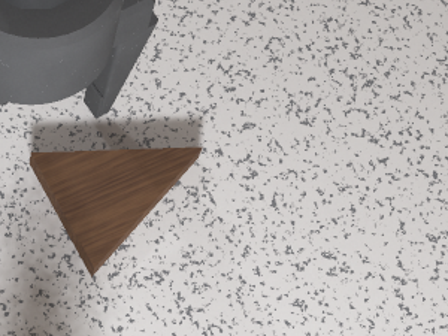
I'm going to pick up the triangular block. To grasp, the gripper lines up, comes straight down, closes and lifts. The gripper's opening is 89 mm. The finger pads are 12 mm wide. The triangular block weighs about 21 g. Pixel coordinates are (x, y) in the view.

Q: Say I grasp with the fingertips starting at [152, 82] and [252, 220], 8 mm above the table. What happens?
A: It's held firmly, and lifts cleanly.
